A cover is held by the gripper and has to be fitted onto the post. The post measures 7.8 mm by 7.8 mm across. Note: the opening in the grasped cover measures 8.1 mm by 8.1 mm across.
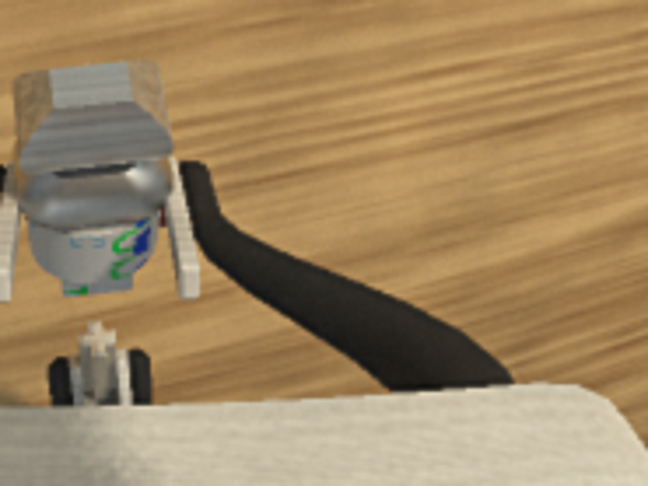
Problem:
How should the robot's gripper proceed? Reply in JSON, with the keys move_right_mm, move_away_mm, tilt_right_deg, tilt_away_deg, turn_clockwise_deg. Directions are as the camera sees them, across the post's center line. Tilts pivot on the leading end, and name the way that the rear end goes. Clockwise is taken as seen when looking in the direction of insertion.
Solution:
{"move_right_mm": -0.1, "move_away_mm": 0.0, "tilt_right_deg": -1, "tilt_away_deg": 0, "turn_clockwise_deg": 0}

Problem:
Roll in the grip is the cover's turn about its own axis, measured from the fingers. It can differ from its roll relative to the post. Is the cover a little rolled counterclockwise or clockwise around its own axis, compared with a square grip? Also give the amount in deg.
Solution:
6° counterclockwise

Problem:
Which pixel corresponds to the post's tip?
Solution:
(96, 337)

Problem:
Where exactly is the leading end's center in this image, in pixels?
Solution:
(94, 262)

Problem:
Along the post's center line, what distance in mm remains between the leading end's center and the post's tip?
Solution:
38.3 mm

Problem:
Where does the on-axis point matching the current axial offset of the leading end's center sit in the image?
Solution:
(93, 262)
